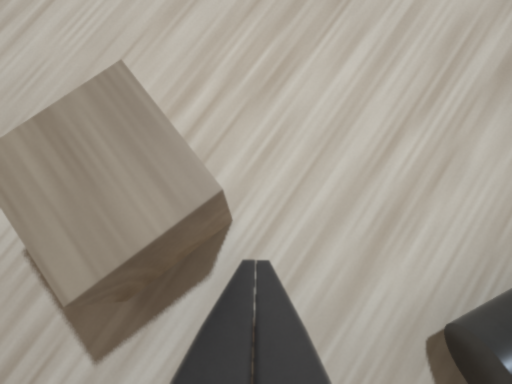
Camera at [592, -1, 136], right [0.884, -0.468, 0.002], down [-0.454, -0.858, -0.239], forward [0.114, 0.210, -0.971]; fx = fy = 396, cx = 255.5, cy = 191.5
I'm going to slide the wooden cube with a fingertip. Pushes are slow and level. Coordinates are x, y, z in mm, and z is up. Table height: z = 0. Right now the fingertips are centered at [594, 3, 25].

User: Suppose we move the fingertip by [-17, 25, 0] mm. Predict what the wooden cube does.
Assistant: It slides along with almost no turn.

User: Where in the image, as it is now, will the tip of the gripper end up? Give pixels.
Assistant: [162, 225]

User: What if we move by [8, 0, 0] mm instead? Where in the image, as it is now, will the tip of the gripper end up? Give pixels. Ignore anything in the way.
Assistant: [281, 261]

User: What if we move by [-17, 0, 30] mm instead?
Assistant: [176, 313]

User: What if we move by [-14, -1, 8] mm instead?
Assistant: [208, 303]
